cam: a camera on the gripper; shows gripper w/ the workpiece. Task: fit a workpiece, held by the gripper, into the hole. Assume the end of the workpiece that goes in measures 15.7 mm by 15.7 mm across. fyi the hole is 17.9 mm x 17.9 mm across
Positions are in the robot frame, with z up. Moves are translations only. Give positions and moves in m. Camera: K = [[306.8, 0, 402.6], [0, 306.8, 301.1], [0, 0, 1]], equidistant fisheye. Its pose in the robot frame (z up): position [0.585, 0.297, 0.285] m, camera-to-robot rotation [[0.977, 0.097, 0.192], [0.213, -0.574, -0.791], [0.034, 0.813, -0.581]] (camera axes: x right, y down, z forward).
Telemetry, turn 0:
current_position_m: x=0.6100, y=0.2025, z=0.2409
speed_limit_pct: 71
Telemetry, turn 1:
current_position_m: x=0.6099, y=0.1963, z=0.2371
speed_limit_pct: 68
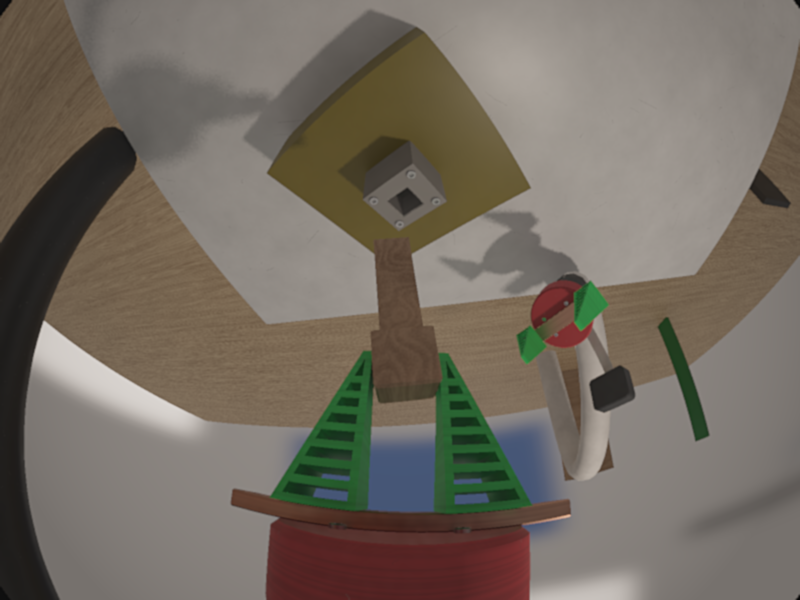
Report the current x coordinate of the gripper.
0.6099 m
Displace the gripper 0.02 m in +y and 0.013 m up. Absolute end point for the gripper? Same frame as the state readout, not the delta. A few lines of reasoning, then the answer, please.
Now at x=0.6099, y=0.1963, z=0.2371
Move by x=0.0000, y=0.0200, z=0.0130
x: 0.6099 + 0.0000 = 0.6099
y: 0.1963 + 0.0200 = 0.2163
z: 0.2371 + 0.0130 = 0.2501
So: x=0.6099, y=0.2163, z=0.2501
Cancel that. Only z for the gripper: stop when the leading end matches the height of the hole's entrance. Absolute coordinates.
x=0.6099, y=0.1963, z=0.1635
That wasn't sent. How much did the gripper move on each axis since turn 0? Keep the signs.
x=-0.0001, y=-0.0062, z=-0.0038
